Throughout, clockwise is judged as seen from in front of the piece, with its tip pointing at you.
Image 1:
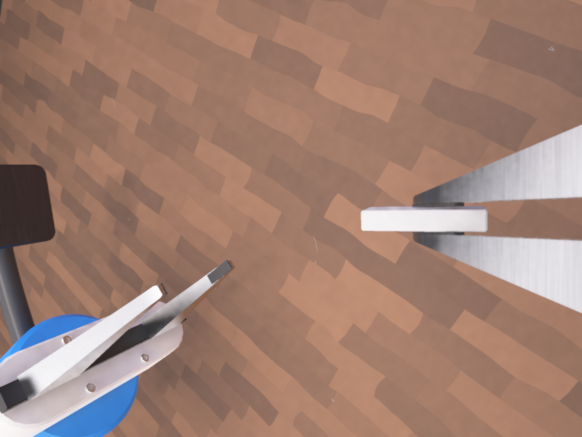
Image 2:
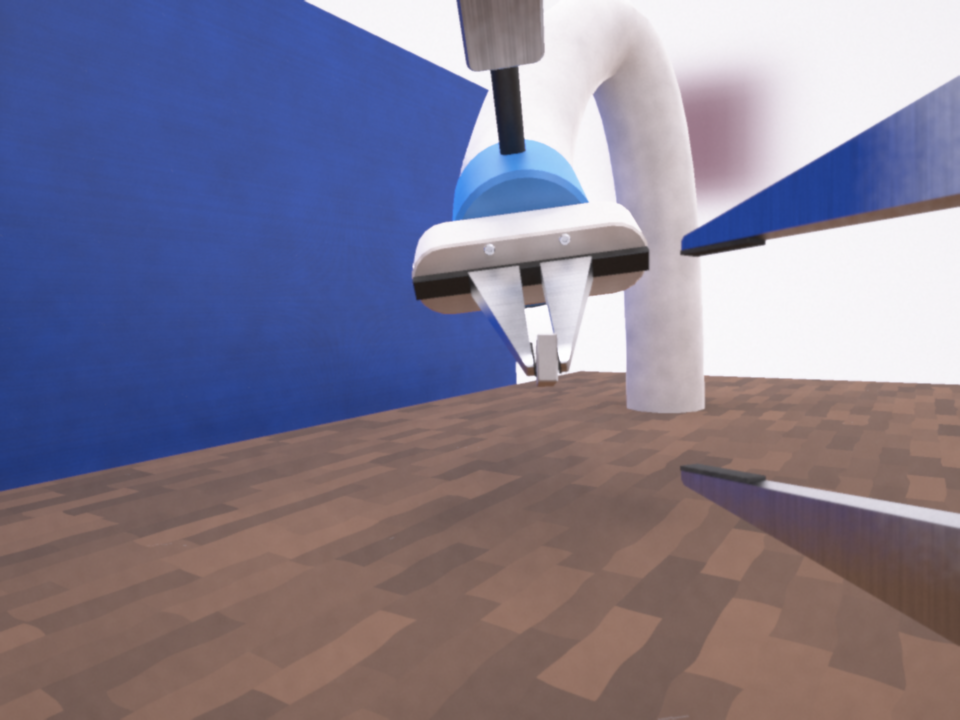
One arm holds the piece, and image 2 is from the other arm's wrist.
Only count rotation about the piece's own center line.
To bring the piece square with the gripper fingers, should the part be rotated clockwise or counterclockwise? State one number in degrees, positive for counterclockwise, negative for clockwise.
6
